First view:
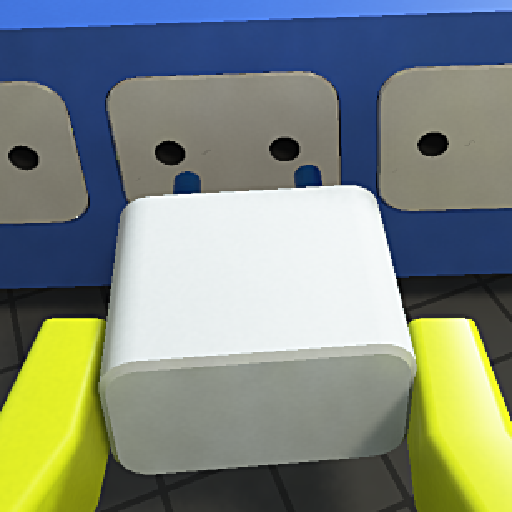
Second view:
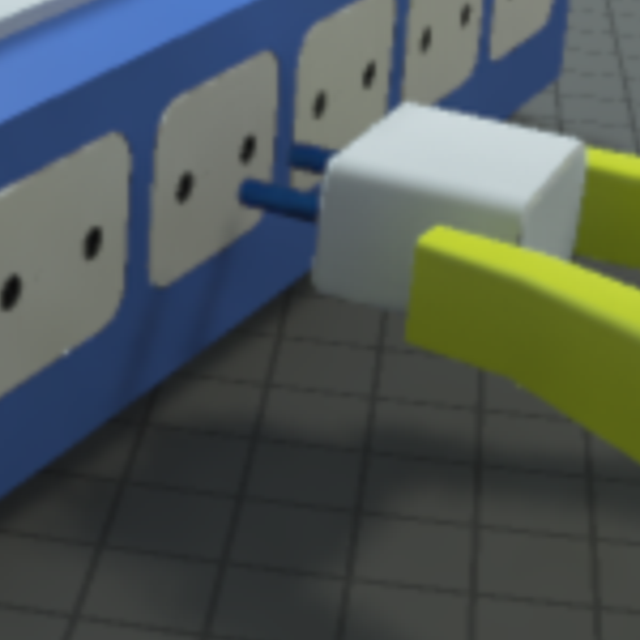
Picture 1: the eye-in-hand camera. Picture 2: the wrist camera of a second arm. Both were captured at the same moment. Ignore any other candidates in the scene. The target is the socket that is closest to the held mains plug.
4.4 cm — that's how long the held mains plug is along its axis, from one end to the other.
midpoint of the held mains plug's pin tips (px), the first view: [247, 176]
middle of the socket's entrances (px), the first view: [227, 151]
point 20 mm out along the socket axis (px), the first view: [217, 235]
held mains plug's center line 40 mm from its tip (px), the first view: [259, 385]
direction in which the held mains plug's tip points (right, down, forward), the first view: [-0.09, -0.57, 0.82]
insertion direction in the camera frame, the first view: [0.00, -0.57, 0.82]
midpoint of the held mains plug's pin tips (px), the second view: [267, 172]
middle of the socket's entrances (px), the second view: [217, 168]
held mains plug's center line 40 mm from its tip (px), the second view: [521, 231]
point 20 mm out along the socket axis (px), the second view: [335, 201]
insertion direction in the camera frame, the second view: [-0.80, -0.23, 0.56]
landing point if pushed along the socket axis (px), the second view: [229, 161]
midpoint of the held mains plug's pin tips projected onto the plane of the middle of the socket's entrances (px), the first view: [249, 151]
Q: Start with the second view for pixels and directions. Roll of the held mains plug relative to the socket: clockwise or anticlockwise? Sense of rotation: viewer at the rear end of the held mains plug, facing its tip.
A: clockwise
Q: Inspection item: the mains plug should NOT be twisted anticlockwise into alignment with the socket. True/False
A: False
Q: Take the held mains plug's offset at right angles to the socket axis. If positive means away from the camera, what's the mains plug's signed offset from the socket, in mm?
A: +3.4 mm
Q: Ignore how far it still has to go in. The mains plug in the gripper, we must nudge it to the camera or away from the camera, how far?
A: To the camera, 3.4 mm.
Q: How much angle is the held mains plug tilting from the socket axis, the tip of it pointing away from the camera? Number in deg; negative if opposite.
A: -5
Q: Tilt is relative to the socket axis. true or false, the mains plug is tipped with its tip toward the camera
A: true
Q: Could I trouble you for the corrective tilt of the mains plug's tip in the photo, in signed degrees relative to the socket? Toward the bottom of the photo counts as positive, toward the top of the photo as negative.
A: -2°
